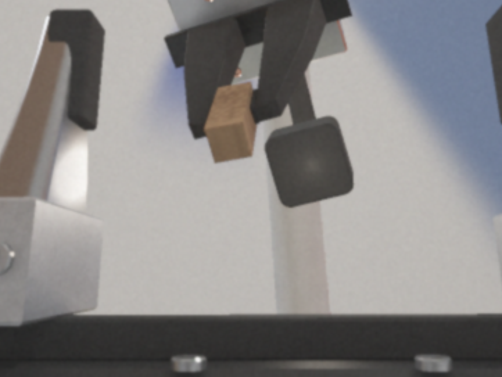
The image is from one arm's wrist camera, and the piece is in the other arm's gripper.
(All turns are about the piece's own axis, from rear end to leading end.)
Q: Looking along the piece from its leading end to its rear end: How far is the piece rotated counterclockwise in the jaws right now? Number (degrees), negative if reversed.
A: -5
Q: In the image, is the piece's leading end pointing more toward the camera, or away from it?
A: Toward
